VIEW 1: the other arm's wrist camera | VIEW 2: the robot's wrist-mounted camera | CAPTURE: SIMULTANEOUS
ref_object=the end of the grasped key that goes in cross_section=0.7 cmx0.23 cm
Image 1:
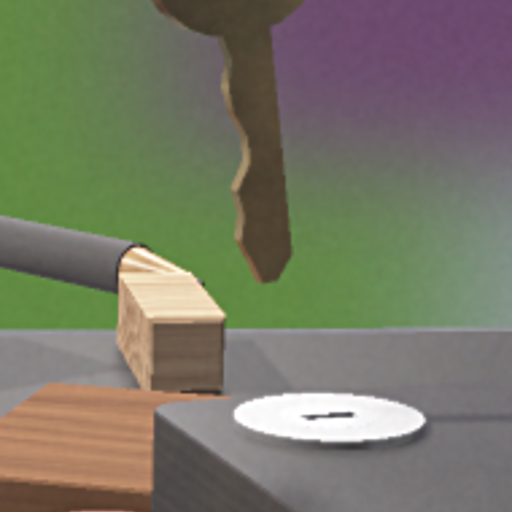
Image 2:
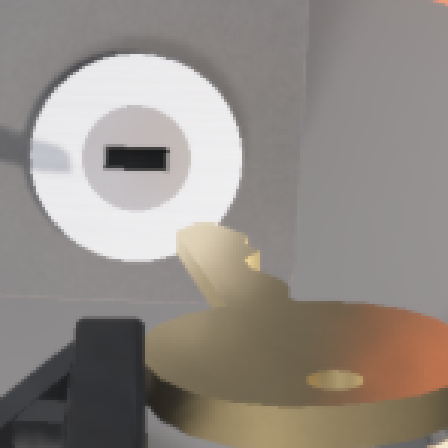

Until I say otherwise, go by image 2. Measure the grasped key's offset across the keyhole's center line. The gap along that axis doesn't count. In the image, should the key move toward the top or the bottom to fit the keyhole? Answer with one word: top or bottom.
top
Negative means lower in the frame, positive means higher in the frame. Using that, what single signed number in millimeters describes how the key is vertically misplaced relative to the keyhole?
-4.9 mm
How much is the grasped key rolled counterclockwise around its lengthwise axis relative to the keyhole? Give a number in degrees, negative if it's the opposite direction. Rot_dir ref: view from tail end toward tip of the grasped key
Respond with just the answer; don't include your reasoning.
2
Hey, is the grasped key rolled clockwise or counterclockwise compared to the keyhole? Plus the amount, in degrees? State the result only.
2° counterclockwise
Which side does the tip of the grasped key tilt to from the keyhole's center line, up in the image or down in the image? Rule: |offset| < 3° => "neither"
neither
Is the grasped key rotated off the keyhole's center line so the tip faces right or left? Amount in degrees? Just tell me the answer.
9° left
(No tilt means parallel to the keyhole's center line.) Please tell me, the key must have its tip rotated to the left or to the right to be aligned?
To the right.
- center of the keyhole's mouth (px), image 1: [328, 416]
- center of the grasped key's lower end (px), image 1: [266, 280]
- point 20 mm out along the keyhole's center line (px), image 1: [336, 267]
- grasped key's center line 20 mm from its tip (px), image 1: [251, 129]
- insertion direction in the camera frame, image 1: [0.01, 0.93, 0.35]
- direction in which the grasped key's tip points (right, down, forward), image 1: [0.15, 0.91, 0.39]
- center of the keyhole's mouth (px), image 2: [136, 158]
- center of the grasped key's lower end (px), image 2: [203, 233]
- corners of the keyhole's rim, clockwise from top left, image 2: [104, 145], [168, 148], [168, 172], [103, 169]
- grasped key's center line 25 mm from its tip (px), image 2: [252, 296]
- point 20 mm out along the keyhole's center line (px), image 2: [130, 193]
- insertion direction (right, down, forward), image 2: [-0.01, -0.07, 1.00]
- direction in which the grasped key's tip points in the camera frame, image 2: [-0.17, -0.07, 0.98]
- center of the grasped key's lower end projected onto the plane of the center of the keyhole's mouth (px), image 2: [200, 198]
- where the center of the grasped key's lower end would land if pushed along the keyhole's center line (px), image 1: [261, 412]
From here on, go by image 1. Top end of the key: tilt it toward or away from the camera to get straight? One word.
away
